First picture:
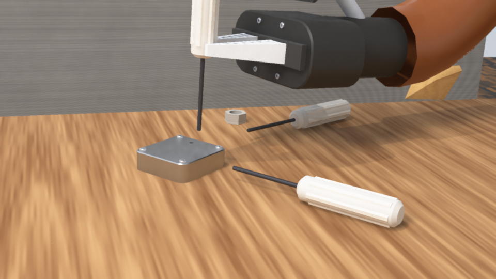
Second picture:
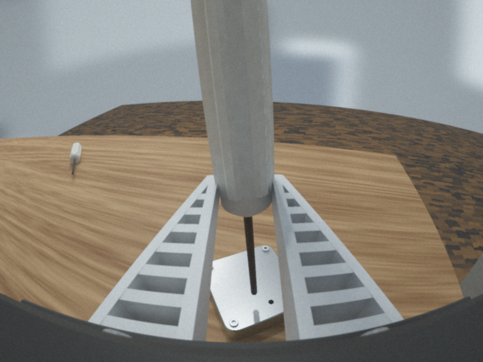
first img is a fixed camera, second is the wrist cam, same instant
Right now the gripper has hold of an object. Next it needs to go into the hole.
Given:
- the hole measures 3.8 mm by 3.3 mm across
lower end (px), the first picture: (198, 130)
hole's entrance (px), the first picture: (191, 142)
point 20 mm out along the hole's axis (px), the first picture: (191, 119)
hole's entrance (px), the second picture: (271, 301)
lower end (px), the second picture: (254, 293)
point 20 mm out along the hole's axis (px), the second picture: (272, 283)
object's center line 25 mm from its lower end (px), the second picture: (251, 266)
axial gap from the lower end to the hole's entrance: 13.4 mm
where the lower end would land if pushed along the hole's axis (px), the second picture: (254, 304)
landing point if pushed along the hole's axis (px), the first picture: (198, 145)

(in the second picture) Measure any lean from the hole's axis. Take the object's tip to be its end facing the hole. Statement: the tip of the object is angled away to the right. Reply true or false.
true

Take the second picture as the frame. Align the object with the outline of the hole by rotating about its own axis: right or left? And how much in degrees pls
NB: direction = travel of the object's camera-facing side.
Unclear from this view: somewhere between 20° left and 28° right. A closer look or another angle would help.

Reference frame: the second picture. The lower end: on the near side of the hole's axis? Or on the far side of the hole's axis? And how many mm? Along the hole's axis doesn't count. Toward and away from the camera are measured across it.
2.3 mm to the near side

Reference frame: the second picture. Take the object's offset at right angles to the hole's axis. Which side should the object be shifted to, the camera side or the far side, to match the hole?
The far side, 2.3 mm.

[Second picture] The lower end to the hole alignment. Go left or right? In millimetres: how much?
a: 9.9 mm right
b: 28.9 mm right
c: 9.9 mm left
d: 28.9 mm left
a

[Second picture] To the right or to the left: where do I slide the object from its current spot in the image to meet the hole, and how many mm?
To the right, 9.9 mm

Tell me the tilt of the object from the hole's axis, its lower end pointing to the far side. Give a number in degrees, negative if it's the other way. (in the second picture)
+1

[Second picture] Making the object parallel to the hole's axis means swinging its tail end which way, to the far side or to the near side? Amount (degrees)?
1° to the far side

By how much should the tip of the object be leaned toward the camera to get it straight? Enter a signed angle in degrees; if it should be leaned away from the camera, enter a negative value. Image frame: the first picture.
2°

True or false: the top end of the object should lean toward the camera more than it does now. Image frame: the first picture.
False
